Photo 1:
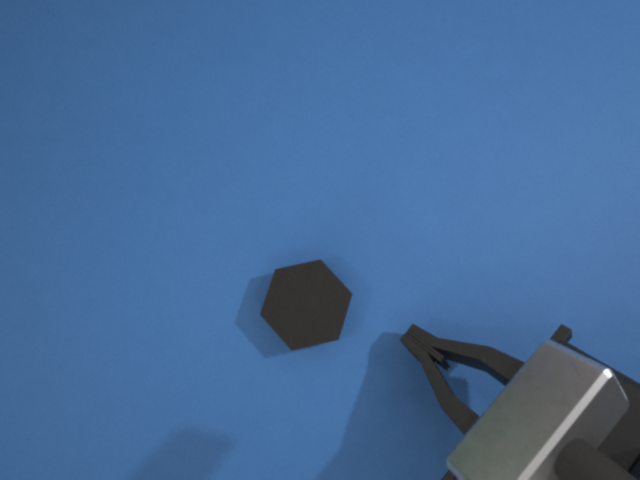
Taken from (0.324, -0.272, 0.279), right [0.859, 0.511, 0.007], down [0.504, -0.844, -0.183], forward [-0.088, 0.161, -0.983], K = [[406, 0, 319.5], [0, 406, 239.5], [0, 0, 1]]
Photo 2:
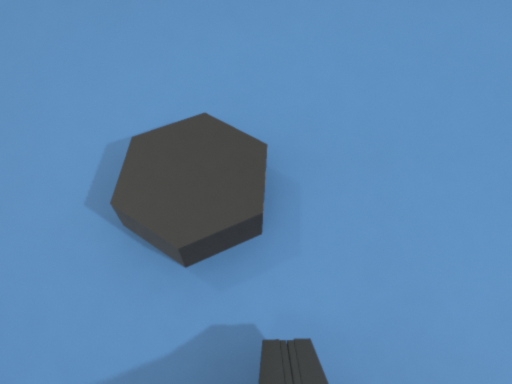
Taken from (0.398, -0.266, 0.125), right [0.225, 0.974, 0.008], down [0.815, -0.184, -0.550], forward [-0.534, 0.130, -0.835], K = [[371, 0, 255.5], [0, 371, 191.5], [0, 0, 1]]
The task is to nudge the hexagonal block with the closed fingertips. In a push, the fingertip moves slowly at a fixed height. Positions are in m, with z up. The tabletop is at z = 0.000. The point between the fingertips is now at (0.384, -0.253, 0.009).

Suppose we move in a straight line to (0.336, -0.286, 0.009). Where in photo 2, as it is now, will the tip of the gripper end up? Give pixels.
(156, 242)

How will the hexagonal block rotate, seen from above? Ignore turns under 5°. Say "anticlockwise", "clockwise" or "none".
clockwise
